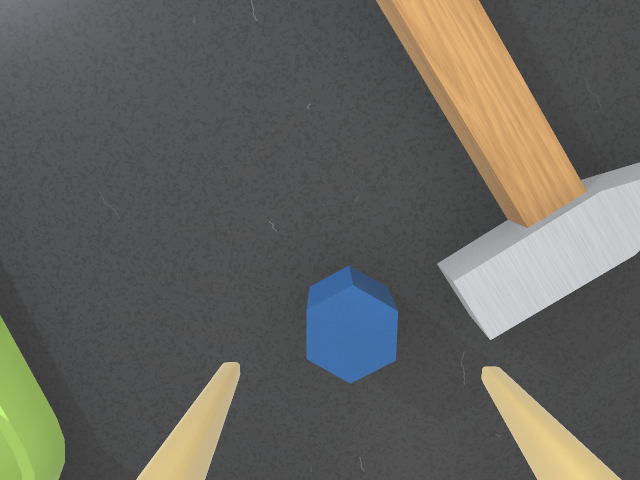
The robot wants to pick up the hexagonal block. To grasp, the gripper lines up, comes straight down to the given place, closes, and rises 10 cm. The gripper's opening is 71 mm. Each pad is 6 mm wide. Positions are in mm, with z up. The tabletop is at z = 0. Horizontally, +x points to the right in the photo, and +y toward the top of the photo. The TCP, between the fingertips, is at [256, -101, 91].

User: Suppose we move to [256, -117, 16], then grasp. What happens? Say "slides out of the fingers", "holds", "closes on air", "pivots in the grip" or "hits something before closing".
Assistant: holds

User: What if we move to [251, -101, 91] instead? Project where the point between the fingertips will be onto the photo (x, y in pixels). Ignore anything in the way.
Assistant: [344, 371]

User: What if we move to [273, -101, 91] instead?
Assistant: [417, 372]
